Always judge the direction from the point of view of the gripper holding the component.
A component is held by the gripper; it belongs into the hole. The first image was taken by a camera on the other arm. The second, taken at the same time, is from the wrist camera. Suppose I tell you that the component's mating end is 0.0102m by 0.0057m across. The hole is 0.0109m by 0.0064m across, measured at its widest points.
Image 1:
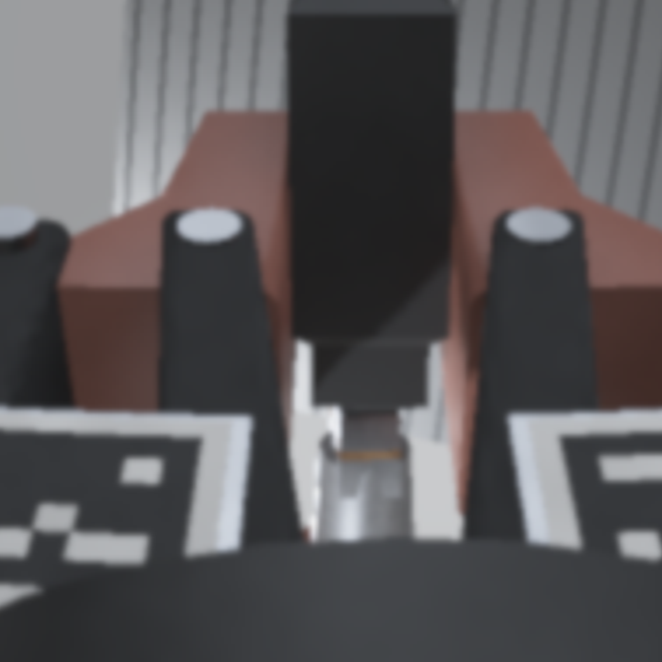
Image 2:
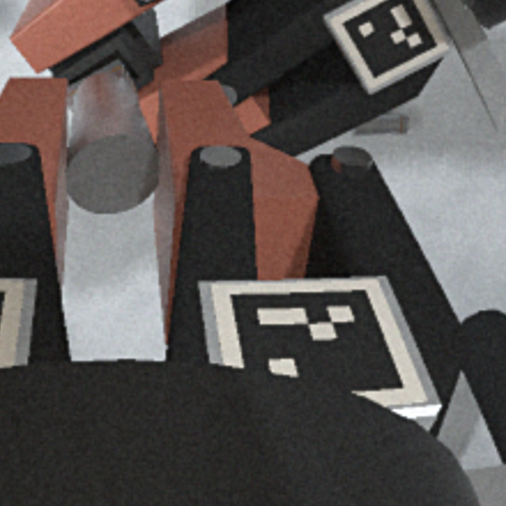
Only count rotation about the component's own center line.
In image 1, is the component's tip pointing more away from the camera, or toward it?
toward
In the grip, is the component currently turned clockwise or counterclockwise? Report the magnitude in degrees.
counterclockwise, 31°
